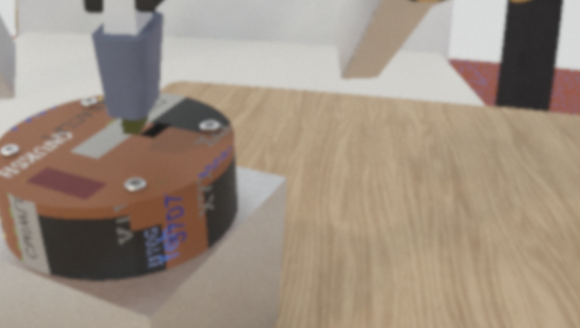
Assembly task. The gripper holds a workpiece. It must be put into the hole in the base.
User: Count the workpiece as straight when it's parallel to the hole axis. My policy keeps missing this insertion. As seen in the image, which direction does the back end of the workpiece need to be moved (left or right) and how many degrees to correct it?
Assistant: Left, 2 degrees
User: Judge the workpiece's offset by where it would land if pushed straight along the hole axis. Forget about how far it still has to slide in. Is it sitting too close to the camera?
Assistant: Yes
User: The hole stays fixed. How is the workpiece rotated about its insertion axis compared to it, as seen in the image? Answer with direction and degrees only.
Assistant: counterclockwise 19 degrees
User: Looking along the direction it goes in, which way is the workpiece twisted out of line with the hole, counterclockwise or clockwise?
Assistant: It's twisted 19° counterclockwise out of line.
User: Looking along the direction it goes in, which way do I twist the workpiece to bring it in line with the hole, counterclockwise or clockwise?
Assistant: Twist it 19° clockwise.
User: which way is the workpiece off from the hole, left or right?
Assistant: left
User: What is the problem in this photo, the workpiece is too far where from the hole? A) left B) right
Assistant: A
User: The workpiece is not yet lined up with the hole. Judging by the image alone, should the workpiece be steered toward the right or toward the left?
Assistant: Toward the right
